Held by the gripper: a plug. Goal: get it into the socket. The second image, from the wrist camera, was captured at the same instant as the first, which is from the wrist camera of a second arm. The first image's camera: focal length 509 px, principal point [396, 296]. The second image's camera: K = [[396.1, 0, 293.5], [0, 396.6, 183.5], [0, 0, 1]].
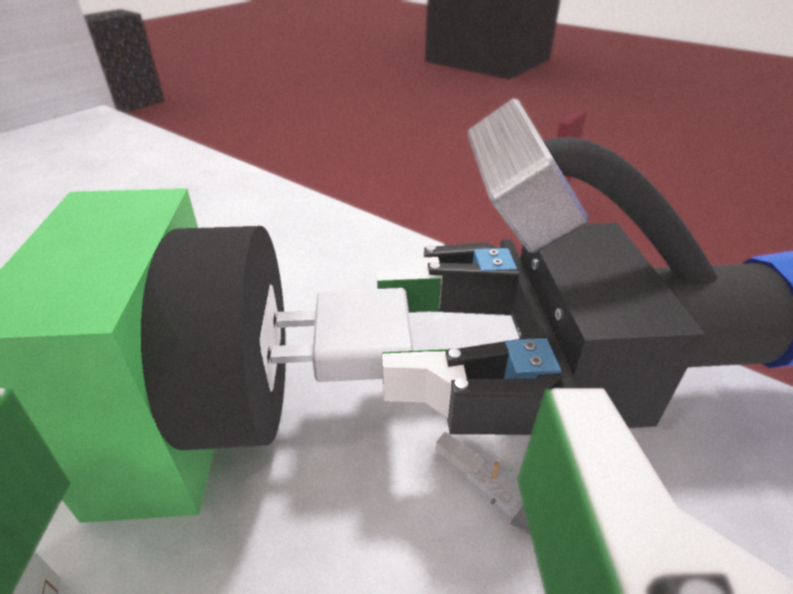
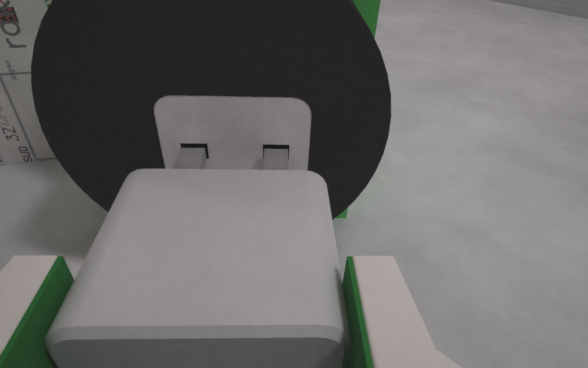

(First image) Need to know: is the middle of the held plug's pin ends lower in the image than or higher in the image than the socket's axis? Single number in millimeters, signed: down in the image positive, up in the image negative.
0.0
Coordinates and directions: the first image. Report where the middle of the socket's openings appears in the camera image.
[271, 336]
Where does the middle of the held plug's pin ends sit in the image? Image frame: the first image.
[273, 336]
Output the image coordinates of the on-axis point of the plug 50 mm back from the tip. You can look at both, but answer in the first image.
[389, 331]
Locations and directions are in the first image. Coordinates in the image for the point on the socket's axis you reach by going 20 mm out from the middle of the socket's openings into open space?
[318, 334]
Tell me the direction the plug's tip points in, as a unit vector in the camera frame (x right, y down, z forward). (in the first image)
[-1.00, 0.04, -0.06]
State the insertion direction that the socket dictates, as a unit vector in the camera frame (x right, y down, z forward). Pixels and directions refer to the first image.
[-1.00, 0.04, -0.06]
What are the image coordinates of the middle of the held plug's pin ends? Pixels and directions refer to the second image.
[235, 153]
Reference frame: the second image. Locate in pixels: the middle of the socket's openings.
[235, 151]
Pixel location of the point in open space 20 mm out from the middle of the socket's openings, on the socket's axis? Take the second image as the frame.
[228, 198]
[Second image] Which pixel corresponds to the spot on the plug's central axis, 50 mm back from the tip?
[210, 315]
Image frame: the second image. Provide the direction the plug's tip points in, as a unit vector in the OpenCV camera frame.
[-0.03, -0.61, 0.79]
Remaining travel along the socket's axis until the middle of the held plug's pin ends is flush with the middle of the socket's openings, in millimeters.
1.0 mm
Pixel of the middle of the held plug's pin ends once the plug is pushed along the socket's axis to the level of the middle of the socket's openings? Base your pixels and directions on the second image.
[235, 151]
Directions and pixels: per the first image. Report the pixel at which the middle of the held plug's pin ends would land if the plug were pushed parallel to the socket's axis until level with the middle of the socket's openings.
[271, 336]
